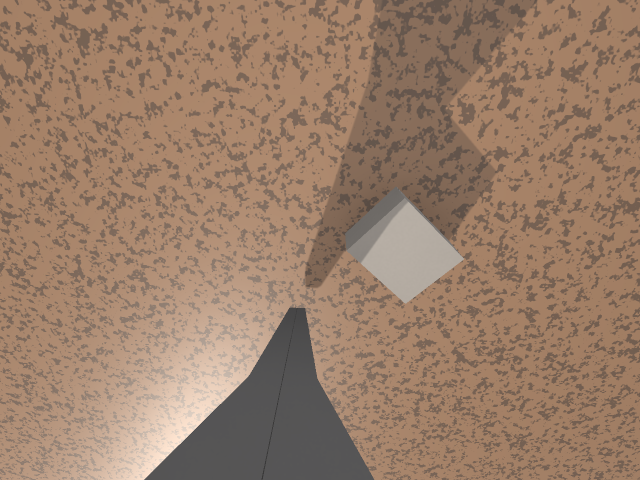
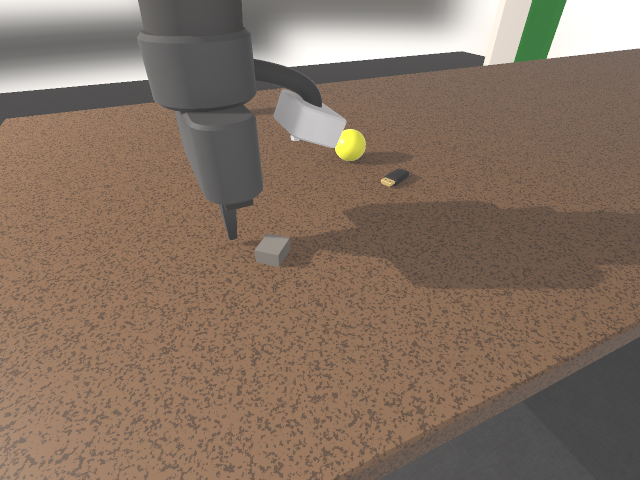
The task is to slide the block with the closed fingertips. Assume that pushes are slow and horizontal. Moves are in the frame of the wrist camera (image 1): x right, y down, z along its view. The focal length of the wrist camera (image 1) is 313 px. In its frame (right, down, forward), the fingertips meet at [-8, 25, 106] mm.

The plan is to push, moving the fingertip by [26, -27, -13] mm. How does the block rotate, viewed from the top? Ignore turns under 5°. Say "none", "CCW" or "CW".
CW
